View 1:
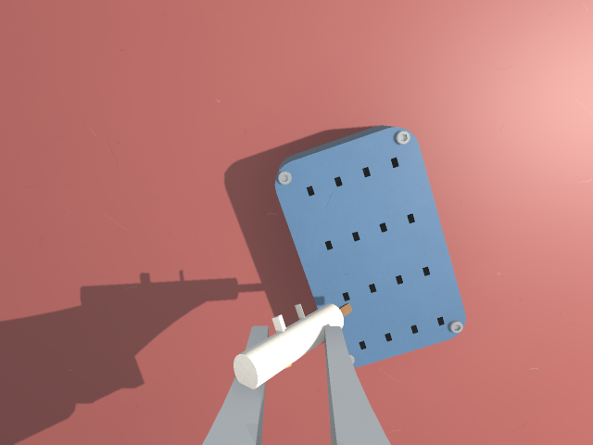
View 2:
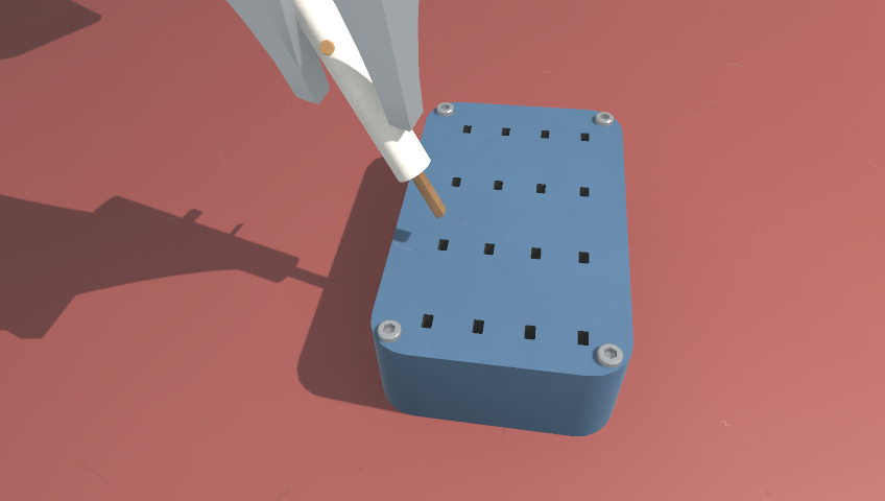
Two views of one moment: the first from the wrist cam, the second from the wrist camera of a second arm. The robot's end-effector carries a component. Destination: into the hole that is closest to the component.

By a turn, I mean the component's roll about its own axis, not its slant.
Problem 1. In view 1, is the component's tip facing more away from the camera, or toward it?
Away
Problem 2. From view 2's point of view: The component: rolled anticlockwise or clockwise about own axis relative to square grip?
Anticlockwise
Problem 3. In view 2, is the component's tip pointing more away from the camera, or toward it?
Away
